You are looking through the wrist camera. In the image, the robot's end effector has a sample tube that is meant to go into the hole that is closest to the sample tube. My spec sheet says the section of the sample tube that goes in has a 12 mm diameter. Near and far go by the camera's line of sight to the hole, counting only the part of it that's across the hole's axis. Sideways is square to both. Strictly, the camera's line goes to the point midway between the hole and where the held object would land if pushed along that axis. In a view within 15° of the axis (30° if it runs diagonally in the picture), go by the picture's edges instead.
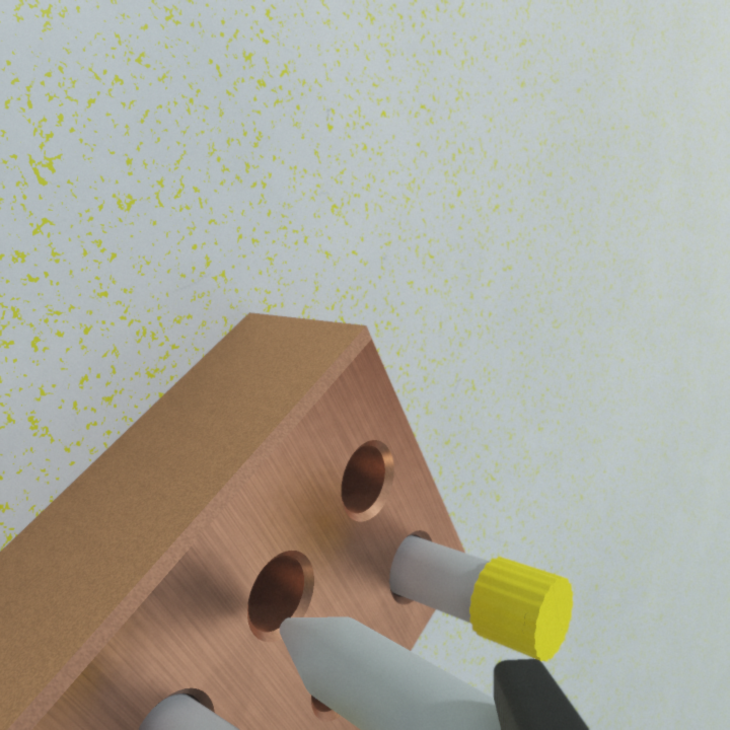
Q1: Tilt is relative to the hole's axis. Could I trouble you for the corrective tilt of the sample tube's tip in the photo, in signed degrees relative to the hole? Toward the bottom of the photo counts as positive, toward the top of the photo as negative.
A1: +4°
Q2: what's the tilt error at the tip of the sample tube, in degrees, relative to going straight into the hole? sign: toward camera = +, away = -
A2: -2°
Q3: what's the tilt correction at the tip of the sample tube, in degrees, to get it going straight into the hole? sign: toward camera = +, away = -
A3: +2°
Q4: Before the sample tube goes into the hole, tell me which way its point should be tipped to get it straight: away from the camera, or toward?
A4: Toward
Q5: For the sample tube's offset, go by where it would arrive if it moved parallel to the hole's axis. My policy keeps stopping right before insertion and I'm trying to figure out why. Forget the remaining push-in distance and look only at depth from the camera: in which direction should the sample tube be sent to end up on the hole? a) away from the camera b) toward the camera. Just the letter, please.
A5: a
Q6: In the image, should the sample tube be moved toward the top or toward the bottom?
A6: Top
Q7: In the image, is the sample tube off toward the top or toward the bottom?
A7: Bottom
